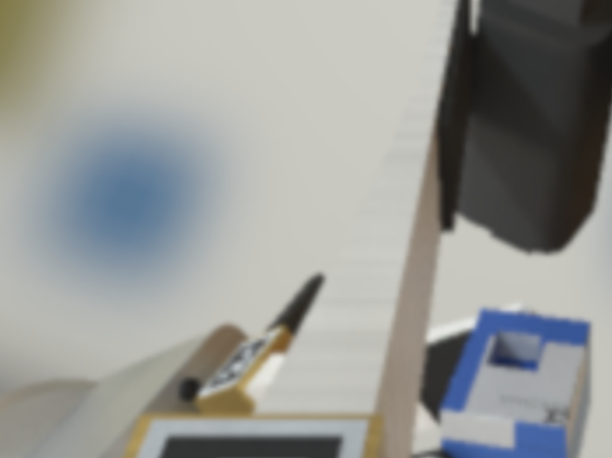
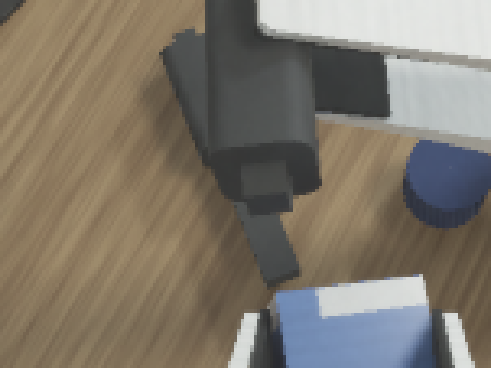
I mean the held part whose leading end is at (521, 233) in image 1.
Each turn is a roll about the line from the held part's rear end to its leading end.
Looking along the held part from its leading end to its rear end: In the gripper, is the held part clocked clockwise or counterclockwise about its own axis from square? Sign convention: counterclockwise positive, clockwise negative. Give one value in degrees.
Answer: 27
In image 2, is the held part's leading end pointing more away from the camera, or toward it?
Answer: toward
